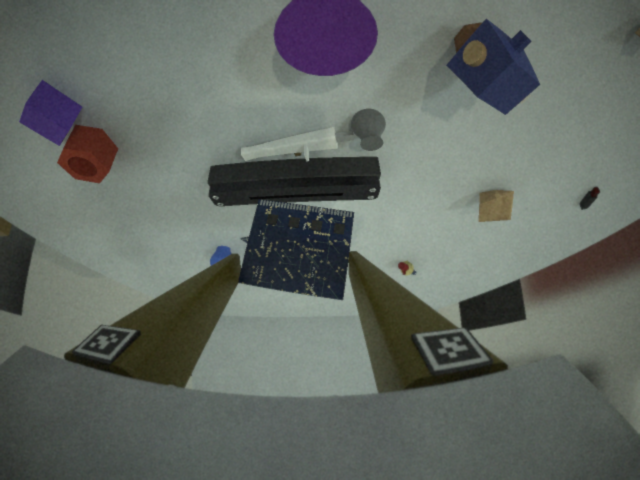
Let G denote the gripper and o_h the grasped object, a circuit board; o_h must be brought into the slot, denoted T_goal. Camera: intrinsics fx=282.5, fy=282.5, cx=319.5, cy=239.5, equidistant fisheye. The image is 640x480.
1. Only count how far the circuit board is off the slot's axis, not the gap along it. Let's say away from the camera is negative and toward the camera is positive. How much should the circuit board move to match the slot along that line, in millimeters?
-8 mm
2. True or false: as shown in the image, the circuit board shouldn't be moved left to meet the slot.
False
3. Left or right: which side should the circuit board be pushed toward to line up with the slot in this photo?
left
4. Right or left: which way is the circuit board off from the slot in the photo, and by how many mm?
Right, 7 mm
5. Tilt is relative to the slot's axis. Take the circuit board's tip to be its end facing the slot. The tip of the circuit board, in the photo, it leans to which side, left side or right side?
right
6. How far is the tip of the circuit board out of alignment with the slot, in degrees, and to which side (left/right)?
10.4 degrees, right
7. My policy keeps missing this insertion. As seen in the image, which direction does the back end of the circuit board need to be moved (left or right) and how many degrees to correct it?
Right, 10.4 degrees
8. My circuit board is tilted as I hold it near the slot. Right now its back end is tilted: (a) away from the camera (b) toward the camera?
a
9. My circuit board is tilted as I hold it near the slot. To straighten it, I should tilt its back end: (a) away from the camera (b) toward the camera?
b
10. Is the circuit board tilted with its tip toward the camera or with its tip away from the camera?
It's tilted 1.6° with its tip toward the camera.
